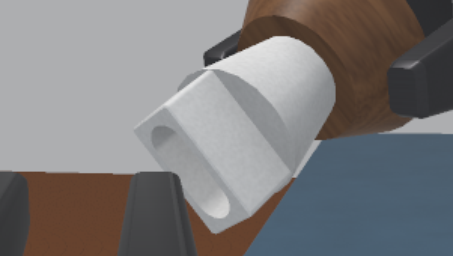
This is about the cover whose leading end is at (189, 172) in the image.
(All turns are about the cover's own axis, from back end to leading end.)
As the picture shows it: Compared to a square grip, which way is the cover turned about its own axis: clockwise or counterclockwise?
Counterclockwise
